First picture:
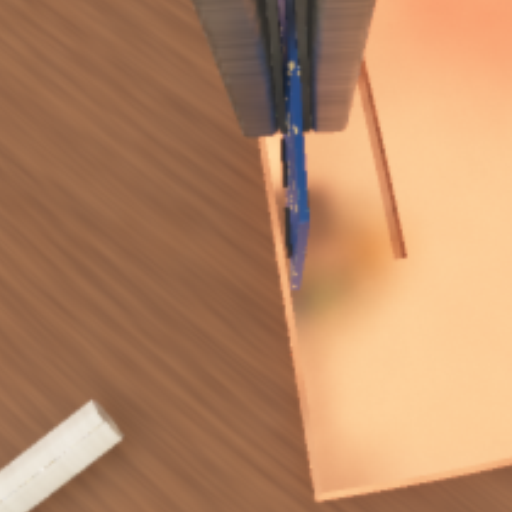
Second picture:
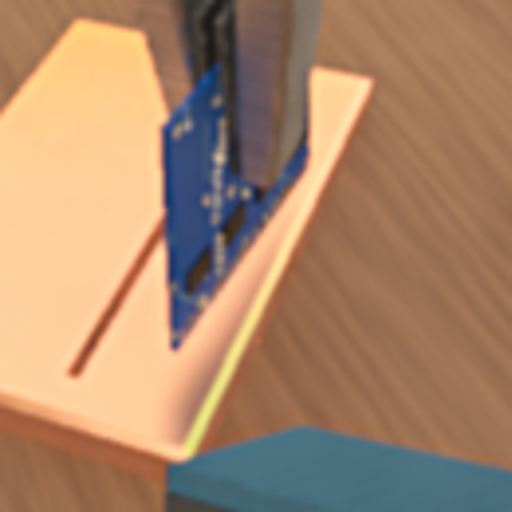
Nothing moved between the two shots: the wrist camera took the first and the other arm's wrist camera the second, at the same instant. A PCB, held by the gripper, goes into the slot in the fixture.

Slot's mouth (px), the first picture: (374, 130)
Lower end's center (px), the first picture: (287, 153)
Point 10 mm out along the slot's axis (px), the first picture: (377, 109)
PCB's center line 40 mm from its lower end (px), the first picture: (291, 63)
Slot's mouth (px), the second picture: (137, 267)
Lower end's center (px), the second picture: (245, 252)
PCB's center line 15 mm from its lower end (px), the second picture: (244, 188)
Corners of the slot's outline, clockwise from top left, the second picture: (186, 172), (199, 175), (78, 379), (64, 375)
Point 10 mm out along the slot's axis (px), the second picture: (135, 228)
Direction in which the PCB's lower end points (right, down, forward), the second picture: [0.06, 0.84, 0.55]
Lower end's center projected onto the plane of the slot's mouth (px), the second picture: (244, 275)
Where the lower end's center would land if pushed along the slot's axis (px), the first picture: (288, 164)
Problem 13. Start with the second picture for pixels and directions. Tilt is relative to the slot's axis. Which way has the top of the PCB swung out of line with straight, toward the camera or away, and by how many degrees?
Away from the camera, 3°
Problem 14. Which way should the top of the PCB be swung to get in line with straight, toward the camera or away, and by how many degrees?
Toward the camera, 3°
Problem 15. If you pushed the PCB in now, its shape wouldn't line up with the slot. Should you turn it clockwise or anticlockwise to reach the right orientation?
Turn it anticlockwise.
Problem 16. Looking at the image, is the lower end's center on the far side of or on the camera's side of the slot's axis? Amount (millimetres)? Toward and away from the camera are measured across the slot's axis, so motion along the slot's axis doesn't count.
Camera's side, 2.6 mm
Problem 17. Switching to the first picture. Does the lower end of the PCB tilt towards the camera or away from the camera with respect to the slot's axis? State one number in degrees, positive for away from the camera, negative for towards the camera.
+2
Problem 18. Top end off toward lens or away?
toward
